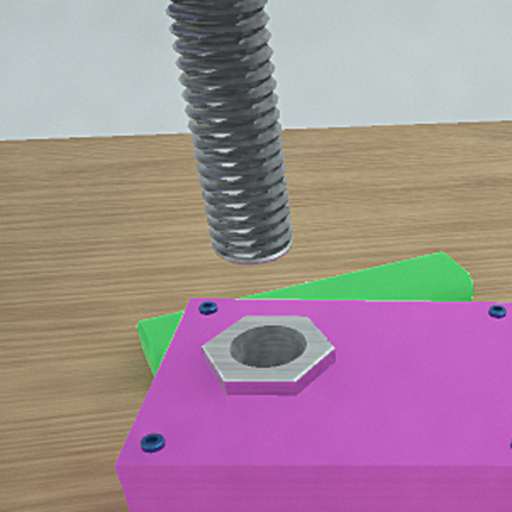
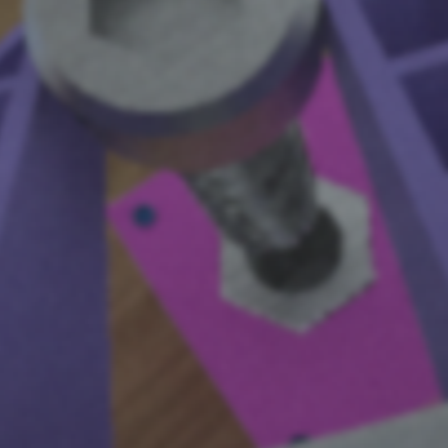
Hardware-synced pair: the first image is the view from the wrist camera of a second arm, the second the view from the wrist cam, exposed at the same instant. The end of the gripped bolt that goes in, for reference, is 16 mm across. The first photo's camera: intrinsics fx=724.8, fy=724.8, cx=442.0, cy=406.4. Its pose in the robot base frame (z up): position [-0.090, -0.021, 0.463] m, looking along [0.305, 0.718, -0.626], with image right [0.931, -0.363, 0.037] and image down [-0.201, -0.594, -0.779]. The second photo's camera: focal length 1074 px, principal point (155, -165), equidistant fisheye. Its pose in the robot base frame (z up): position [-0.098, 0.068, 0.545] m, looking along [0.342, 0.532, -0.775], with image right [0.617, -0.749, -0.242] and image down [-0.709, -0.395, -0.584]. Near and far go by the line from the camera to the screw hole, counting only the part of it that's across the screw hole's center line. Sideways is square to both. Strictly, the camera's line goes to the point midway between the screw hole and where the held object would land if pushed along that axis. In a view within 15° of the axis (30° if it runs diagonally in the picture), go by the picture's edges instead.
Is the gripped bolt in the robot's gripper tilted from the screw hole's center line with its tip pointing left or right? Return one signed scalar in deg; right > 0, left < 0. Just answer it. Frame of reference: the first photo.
1

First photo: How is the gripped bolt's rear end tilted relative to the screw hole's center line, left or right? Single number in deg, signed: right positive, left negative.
-1

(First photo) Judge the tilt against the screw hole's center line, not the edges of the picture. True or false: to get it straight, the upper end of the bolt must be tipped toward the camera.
False

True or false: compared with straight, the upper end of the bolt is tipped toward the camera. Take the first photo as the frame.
True

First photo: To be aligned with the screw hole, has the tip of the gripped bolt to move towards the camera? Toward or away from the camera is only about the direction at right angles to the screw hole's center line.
yes
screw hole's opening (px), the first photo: (268, 345)
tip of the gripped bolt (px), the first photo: (253, 245)
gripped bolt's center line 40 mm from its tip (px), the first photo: (220, 25)
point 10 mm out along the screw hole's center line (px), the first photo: (262, 305)
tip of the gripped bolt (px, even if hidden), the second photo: (264, 201)
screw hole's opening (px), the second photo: (294, 246)
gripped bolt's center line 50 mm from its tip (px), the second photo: (211, 86)
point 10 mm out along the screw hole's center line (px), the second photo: (285, 230)
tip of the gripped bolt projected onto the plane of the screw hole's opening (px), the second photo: (286, 240)
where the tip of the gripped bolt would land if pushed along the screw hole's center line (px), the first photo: (266, 341)

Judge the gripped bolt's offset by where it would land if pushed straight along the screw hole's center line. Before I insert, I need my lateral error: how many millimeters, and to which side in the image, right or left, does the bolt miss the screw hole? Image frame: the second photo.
1 mm, left

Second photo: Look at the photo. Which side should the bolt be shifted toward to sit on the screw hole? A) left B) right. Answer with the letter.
B
